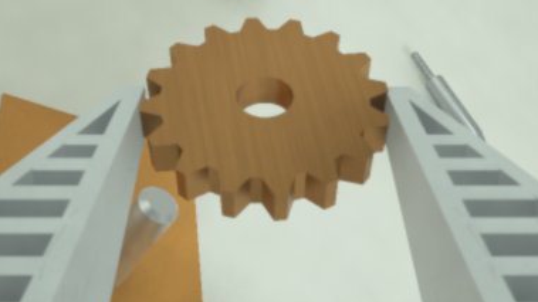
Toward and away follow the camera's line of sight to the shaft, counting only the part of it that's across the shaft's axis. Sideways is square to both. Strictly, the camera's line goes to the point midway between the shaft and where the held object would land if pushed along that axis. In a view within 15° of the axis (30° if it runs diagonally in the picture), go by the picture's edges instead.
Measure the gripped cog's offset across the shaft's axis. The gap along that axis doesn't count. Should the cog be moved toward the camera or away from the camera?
away from the camera

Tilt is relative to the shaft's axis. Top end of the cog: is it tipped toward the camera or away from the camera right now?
toward

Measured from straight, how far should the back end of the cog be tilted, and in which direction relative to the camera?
19°, away from the camera

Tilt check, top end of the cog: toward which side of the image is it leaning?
Left

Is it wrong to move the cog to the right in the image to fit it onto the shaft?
Yes
